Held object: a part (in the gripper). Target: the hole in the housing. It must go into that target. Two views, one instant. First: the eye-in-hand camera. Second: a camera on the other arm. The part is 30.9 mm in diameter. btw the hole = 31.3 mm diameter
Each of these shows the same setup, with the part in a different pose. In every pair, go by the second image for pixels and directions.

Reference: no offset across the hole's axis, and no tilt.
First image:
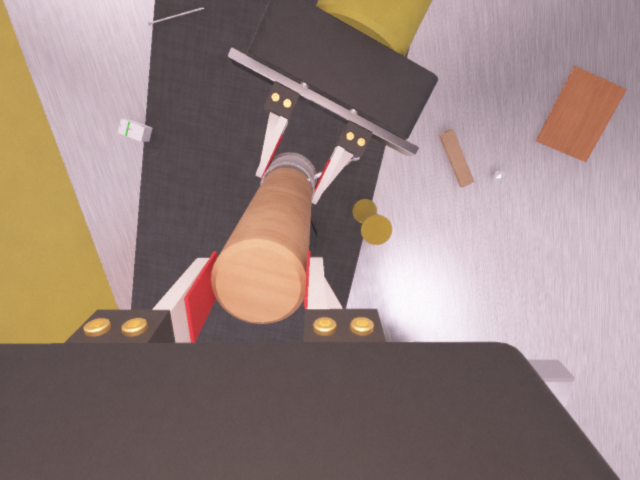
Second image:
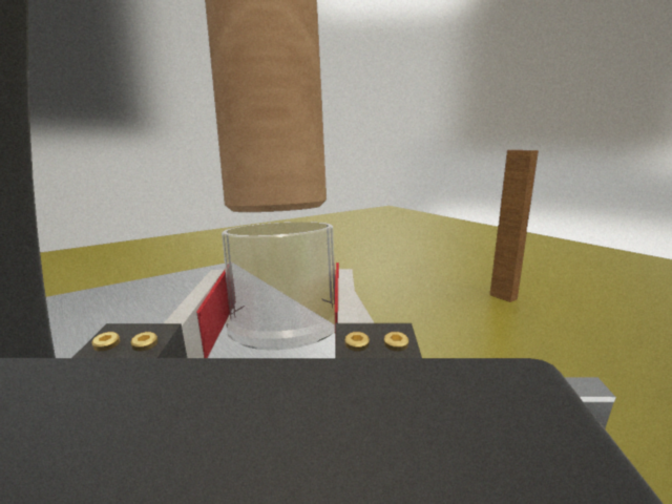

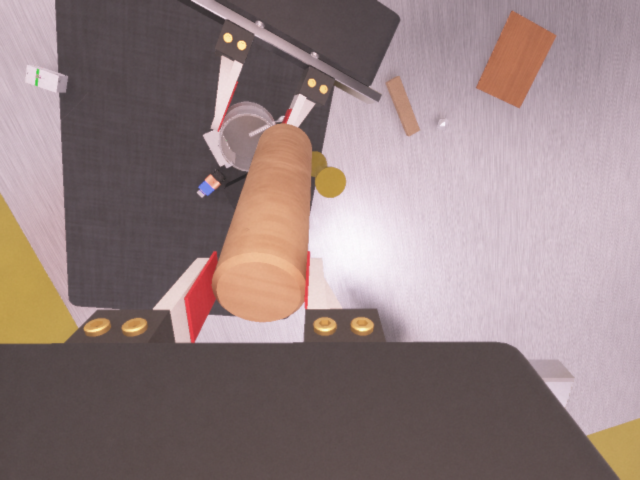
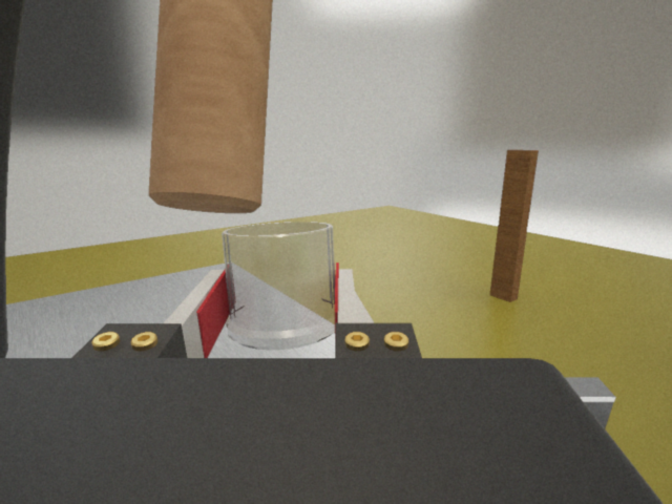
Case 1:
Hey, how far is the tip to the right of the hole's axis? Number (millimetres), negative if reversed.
-20.2
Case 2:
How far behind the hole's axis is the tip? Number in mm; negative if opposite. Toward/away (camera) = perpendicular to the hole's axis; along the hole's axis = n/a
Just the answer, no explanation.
-2.5
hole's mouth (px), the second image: [278, 228]
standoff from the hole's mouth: 7.5 mm

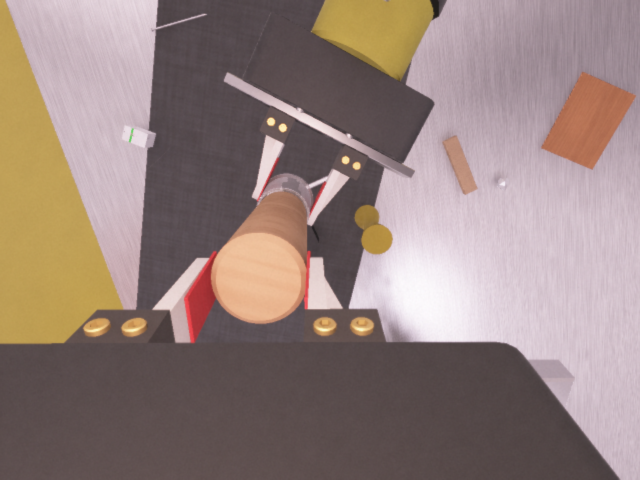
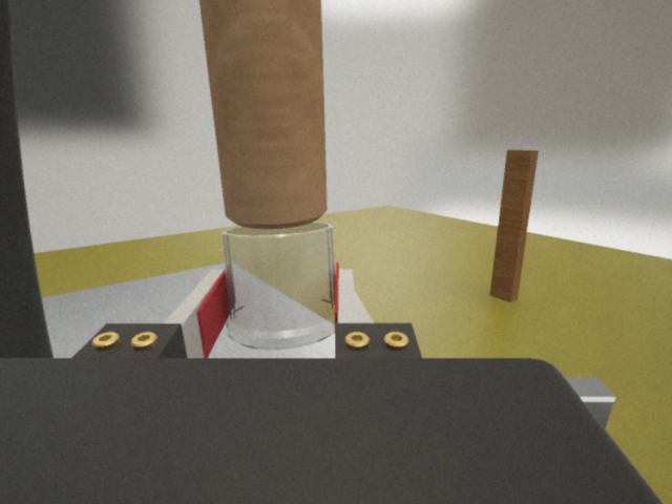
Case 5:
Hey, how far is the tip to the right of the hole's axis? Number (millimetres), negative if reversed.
0.0
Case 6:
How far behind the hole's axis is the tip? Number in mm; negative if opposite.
0.0
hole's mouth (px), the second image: [278, 228]
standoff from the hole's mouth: 3.5 mm

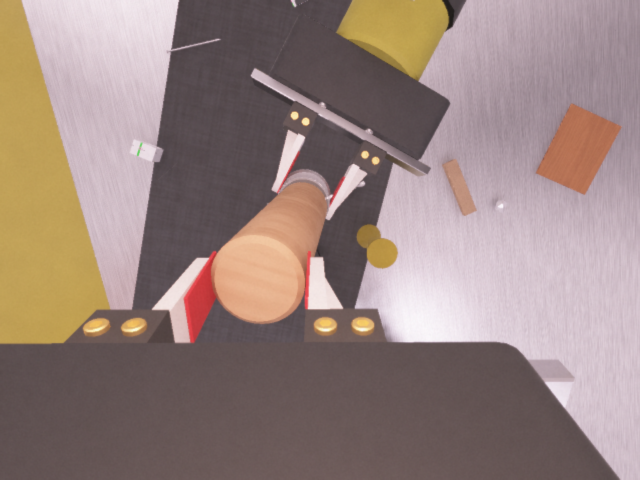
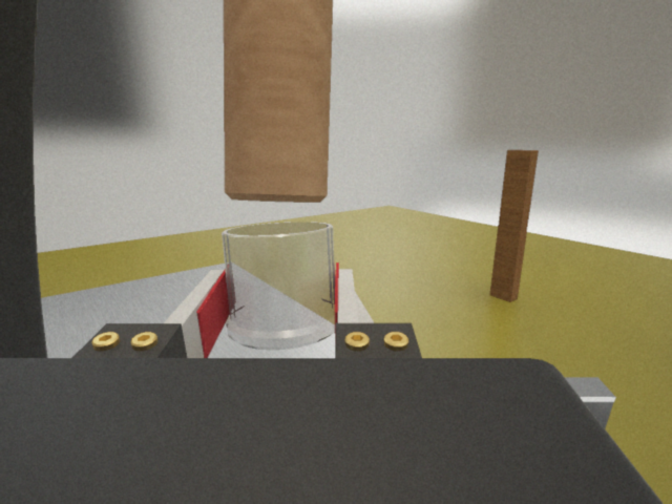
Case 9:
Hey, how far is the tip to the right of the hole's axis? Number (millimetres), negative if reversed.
+0.1
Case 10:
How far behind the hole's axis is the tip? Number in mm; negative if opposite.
+0.1
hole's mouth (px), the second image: [278, 228]
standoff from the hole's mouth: 8.3 mm

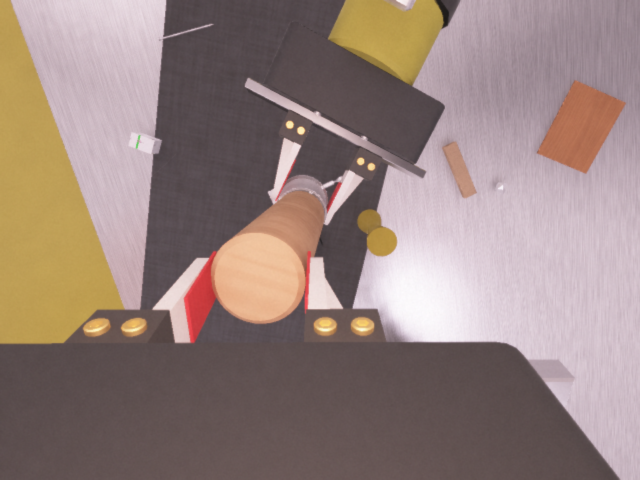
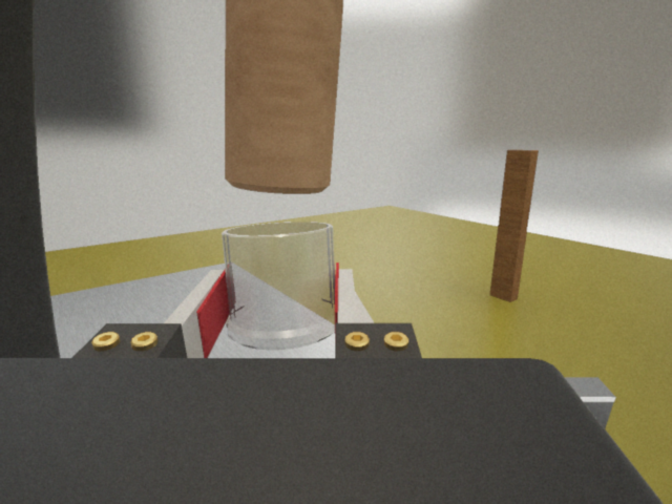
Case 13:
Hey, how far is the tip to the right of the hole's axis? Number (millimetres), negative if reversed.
+0.8
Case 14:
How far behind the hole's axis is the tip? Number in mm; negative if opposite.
-2.3
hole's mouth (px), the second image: [278, 228]
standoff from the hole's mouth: 12.4 mm

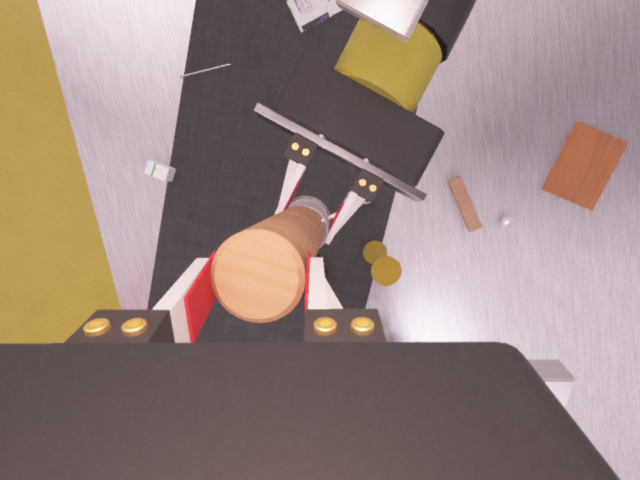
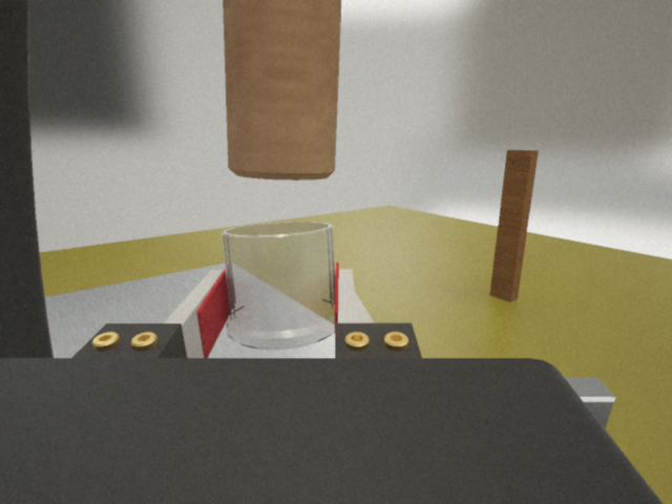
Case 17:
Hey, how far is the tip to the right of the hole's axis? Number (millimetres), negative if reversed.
+2.3
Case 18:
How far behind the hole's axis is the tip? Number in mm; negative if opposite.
-3.5
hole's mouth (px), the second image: [278, 228]
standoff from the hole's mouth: 15.8 mm
